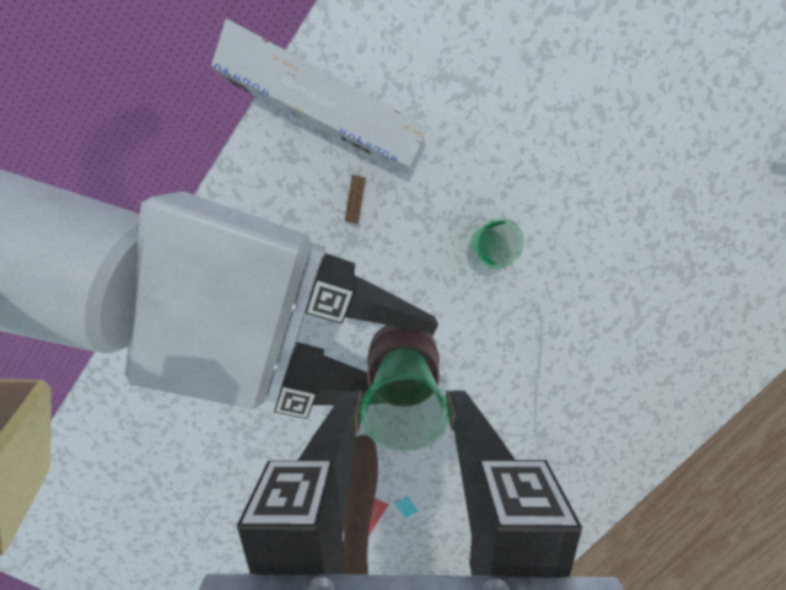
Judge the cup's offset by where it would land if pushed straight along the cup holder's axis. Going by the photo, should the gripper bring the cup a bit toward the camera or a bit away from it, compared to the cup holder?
A bit away from the camera, 4.8 mm.
